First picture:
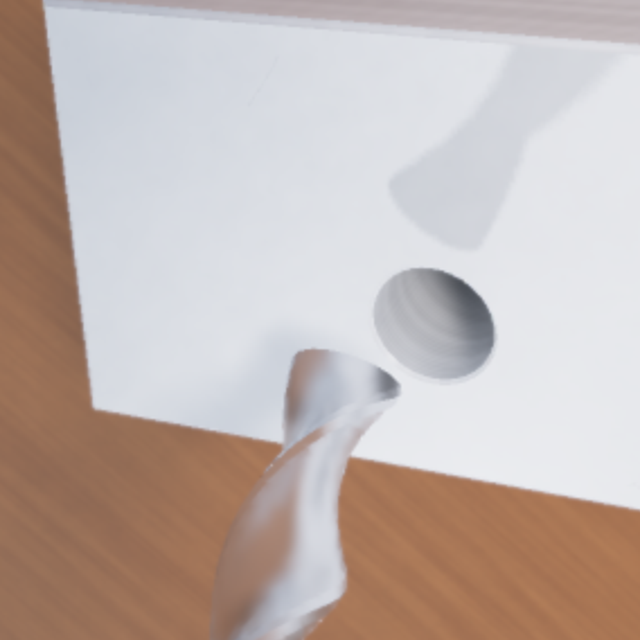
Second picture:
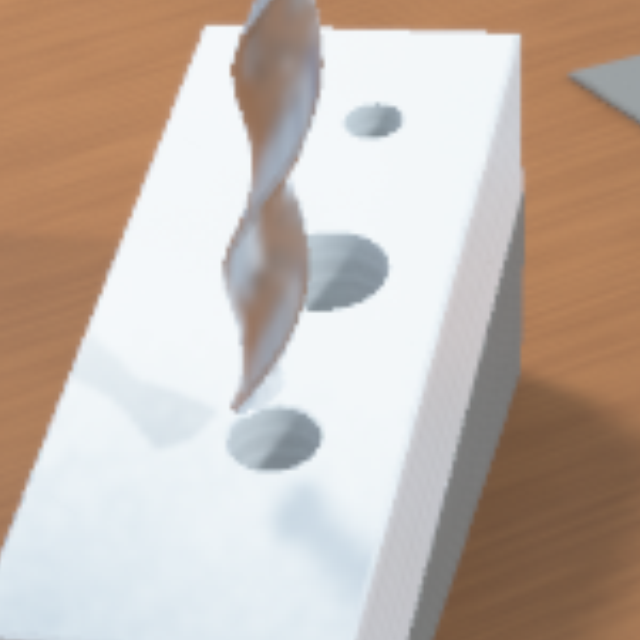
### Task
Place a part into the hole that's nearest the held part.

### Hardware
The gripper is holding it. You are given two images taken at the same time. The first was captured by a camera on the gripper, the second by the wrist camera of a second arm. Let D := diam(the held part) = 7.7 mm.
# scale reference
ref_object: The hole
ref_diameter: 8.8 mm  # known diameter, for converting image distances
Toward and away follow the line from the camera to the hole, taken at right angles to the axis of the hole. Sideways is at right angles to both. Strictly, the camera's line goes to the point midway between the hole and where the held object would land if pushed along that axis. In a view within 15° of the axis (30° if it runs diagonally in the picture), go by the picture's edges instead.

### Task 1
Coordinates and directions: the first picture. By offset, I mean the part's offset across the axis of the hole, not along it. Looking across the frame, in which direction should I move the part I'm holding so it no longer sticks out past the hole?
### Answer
To the right.
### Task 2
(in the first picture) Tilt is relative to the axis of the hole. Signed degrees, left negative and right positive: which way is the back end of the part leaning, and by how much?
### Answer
+11°
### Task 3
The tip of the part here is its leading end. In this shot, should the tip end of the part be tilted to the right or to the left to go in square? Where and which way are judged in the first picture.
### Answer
It should be tilted to the right.
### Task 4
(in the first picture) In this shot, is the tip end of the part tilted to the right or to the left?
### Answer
It's tilted to the left.
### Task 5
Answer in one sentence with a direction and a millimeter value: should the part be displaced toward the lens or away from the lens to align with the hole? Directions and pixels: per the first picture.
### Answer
It should be displaced 1.5 mm toward the lens.
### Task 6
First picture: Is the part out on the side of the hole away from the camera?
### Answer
Yes
